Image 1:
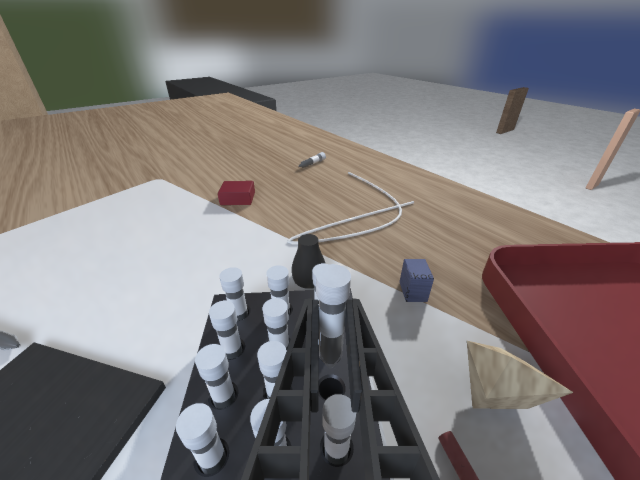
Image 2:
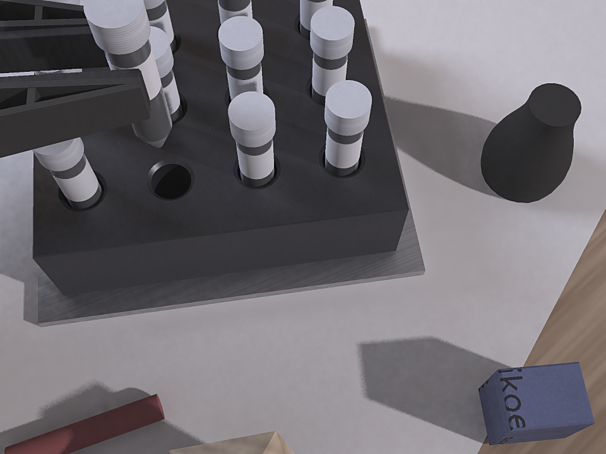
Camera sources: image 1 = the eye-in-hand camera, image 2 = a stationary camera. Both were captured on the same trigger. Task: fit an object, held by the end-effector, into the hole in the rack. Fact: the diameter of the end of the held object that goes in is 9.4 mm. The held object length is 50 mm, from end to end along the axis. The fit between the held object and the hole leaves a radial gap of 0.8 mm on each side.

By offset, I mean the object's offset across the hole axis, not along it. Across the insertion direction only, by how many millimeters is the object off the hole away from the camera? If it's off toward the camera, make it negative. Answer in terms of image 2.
+0.7 mm

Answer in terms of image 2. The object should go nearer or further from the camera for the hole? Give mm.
Nearer, 0.7 mm.
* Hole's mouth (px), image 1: [330, 387]
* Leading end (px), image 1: [330, 365]
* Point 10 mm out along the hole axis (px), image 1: [331, 375]
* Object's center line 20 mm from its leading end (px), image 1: [331, 335]
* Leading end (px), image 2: [158, 143]
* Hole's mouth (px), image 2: [170, 179]
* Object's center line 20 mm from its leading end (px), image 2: [143, 97]
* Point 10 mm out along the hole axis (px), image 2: [164, 160]
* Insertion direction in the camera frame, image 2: [-0.01, 0.42, 0.91]
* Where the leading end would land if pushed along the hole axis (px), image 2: [169, 177]
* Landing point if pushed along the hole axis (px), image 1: [329, 388]
